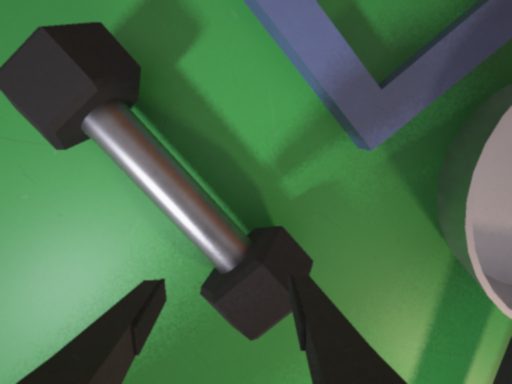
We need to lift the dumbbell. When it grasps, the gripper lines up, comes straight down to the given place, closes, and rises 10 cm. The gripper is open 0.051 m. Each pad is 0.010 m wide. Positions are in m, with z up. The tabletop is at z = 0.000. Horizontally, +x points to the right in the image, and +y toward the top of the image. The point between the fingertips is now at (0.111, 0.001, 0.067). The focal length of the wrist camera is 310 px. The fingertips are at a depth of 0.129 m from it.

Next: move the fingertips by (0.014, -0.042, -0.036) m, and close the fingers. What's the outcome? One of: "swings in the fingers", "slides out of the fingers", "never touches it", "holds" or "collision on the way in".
slides out of the fingers

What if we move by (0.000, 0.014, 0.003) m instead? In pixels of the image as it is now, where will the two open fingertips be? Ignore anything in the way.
(161, 260) and (290, 256)
